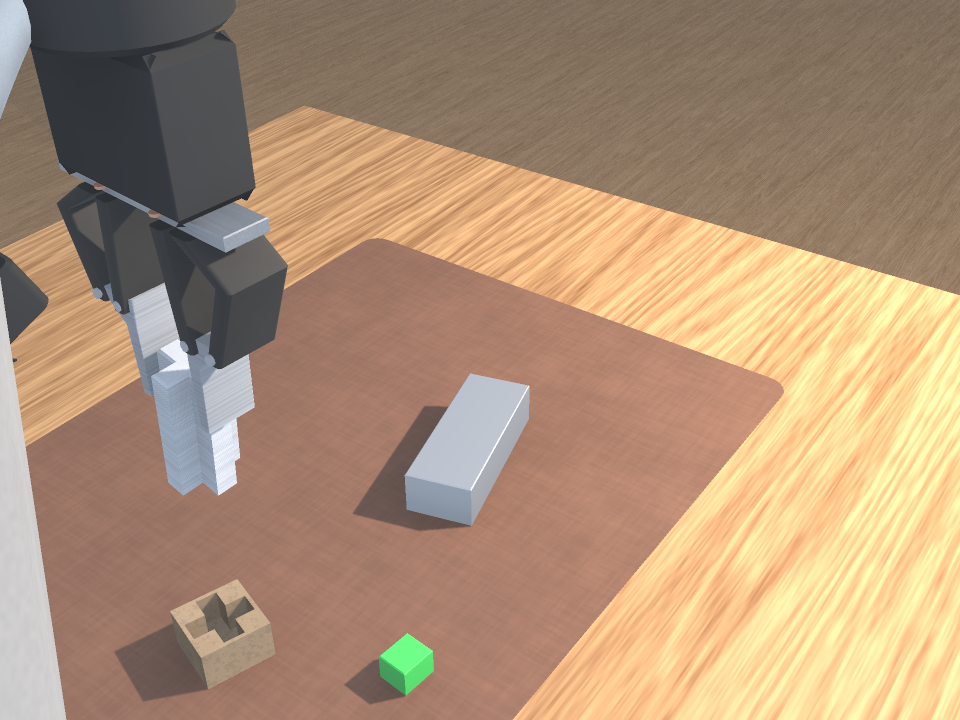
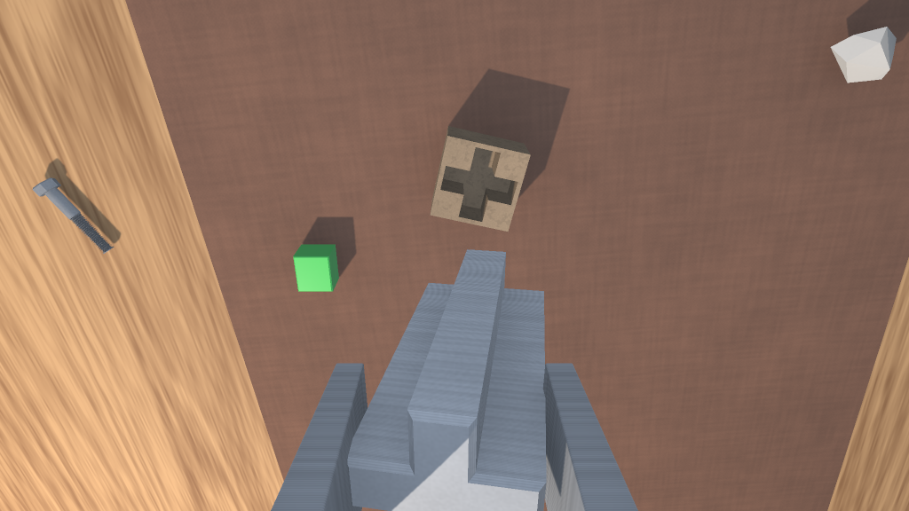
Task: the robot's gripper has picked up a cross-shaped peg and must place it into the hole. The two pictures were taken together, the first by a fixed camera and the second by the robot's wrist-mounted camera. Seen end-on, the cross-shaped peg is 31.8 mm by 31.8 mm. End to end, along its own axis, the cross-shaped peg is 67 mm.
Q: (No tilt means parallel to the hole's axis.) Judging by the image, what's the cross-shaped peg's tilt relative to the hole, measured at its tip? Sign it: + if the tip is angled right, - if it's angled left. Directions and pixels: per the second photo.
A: 9°
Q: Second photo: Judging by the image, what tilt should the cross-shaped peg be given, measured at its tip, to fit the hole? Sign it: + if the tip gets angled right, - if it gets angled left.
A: -9°
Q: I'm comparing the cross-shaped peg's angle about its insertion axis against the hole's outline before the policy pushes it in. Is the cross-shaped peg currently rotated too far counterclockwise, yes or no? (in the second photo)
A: Yes.
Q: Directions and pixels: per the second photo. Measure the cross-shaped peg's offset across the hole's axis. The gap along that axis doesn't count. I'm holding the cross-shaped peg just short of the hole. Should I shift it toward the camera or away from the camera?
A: I should shift it toward the camera.
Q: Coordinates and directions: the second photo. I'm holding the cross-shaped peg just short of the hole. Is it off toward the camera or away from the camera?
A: It's off away from the camera.
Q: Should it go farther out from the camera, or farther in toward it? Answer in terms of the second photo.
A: Farther in toward the camera, 5.7 mm.
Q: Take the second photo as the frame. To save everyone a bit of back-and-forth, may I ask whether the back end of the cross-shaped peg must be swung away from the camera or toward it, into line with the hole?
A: Away
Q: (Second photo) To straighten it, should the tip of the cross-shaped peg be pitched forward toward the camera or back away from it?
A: The tip should be pitched forward toward the camera.
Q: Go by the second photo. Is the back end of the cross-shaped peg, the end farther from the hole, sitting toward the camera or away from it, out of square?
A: Toward the camera
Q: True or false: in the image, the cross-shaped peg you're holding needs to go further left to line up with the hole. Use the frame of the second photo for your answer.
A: False
